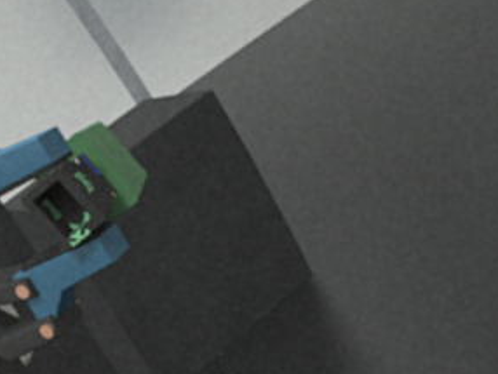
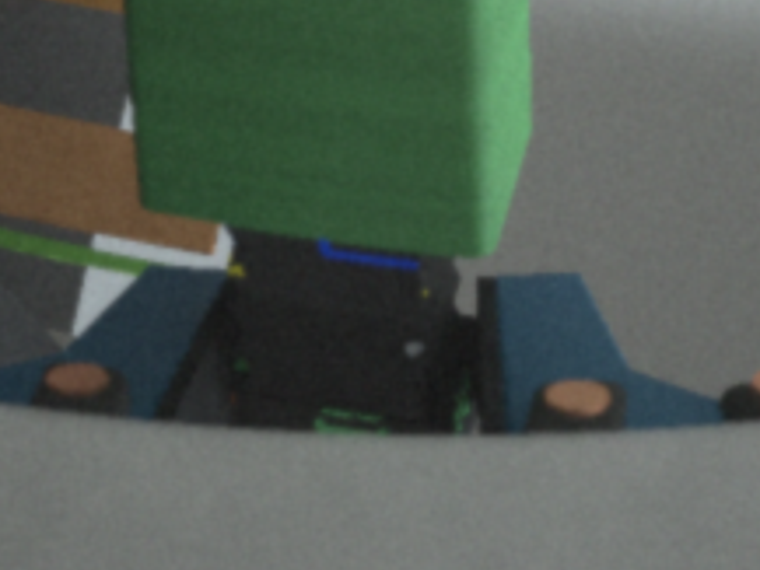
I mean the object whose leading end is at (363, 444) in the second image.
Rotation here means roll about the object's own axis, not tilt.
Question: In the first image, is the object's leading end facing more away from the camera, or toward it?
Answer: toward

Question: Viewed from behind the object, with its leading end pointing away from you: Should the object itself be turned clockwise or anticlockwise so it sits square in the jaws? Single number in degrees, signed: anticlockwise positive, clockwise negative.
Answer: 11

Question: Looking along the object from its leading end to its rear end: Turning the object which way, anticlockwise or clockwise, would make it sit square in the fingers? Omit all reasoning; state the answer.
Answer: clockwise
